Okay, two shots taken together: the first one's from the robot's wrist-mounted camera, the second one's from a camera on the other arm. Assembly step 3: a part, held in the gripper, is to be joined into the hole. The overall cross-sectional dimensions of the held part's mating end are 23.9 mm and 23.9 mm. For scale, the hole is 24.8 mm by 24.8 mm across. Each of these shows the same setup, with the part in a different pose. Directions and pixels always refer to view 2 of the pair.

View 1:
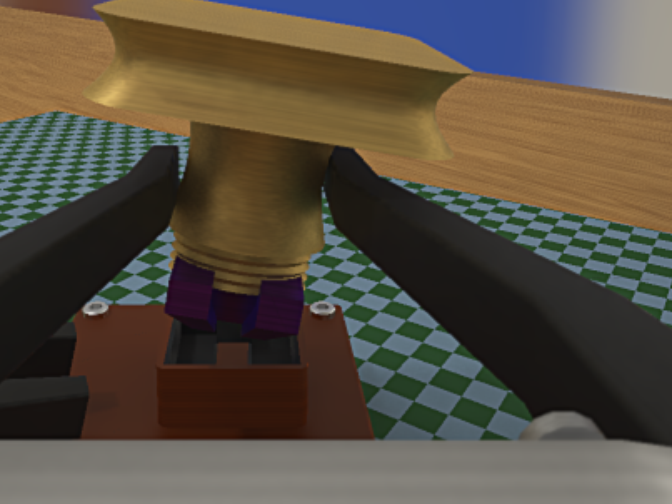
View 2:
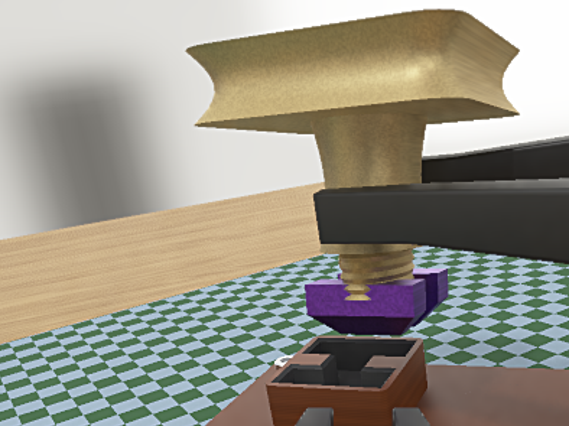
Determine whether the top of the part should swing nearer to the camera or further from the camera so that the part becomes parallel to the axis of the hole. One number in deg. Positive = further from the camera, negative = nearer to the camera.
-8.6
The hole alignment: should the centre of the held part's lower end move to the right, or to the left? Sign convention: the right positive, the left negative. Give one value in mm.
-8.8
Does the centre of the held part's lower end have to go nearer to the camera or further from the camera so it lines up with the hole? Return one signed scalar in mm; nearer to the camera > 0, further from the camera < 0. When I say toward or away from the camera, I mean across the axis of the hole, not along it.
-4.3
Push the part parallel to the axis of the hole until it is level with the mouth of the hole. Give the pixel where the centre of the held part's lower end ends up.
(385, 362)

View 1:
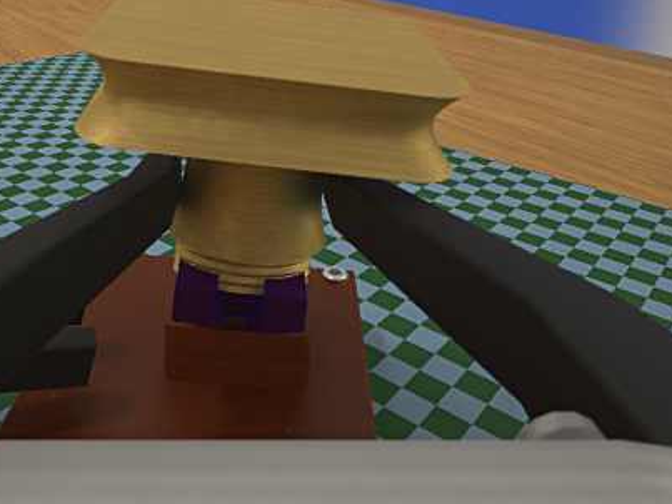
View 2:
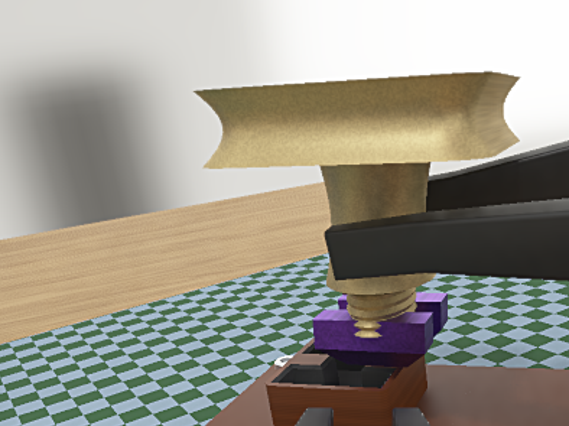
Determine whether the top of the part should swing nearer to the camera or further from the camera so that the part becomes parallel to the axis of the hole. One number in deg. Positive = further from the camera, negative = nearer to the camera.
-3.2
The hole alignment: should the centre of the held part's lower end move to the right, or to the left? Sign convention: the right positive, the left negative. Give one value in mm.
-8.8
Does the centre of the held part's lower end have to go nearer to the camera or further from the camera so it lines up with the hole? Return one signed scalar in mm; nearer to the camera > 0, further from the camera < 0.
-4.7
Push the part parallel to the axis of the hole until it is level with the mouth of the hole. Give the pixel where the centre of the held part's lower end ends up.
(386, 363)

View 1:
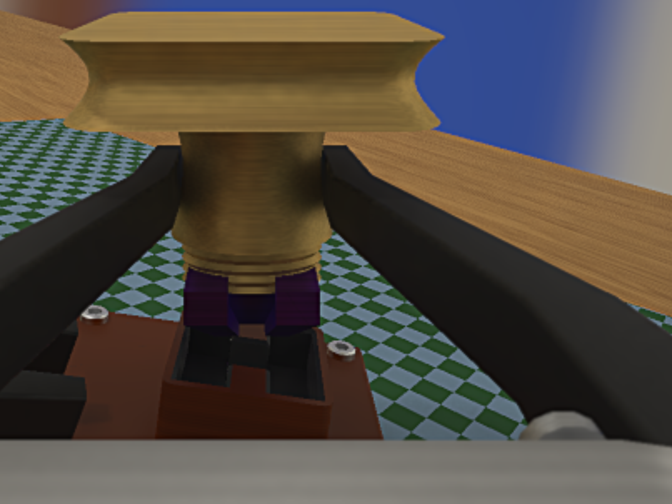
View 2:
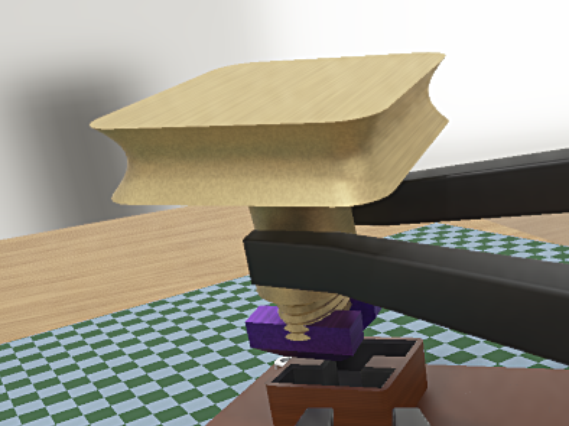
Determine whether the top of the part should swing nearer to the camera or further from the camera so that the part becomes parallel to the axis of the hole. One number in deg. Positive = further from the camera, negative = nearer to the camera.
8.6
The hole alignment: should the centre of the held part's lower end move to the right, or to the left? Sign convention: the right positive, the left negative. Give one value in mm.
4.8
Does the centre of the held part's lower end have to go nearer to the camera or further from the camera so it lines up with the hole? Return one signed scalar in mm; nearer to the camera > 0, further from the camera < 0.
1.9
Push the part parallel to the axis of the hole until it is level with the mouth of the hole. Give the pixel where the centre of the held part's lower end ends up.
(325, 360)

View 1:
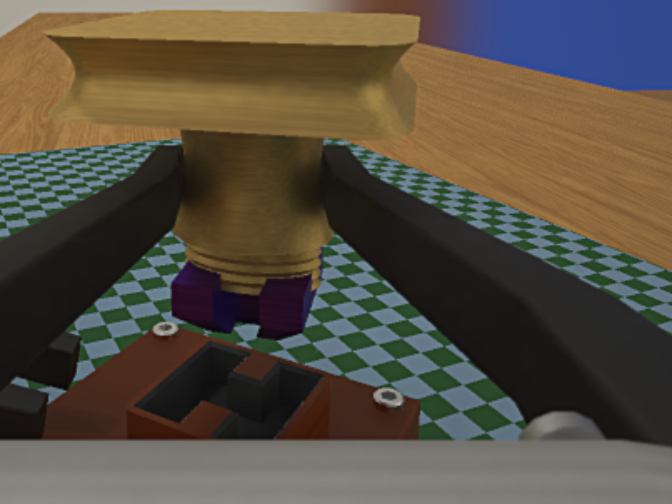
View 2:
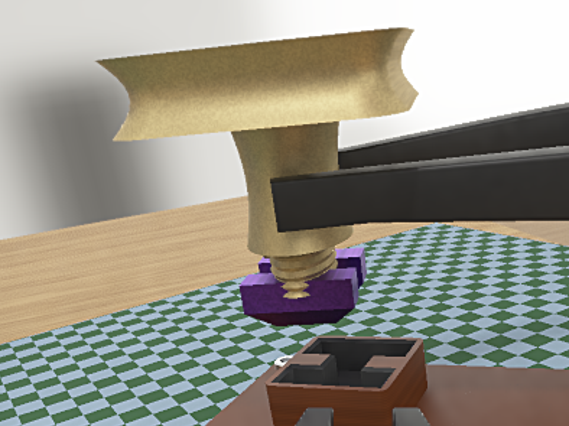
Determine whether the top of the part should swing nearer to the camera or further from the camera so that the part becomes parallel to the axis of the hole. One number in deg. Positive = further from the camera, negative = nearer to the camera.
0.9
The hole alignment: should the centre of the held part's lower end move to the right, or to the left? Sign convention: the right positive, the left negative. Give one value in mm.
6.4
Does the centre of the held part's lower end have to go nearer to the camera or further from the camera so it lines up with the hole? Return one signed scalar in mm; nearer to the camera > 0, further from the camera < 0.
3.2
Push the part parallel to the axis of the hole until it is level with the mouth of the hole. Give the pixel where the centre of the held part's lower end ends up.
(319, 359)
